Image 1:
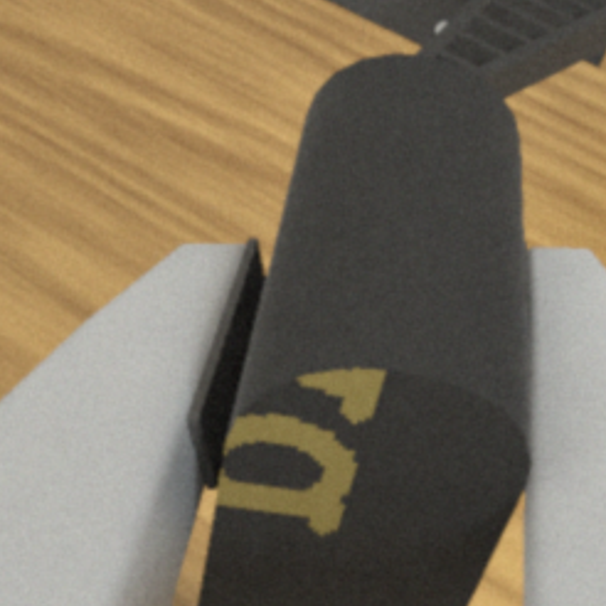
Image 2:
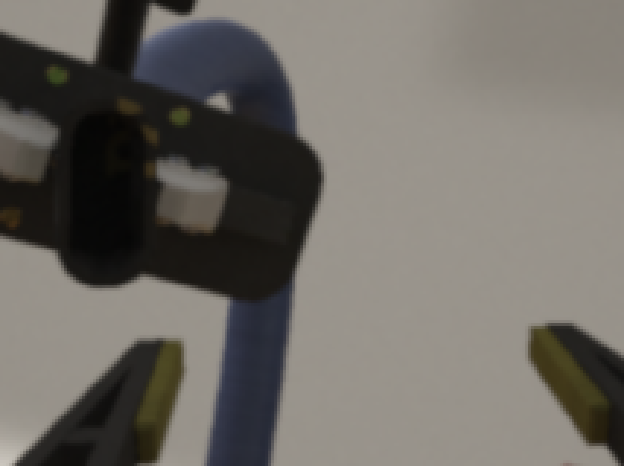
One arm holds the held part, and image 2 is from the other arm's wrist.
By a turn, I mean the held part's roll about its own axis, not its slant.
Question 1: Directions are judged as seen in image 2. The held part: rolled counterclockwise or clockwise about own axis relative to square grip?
Counterclockwise
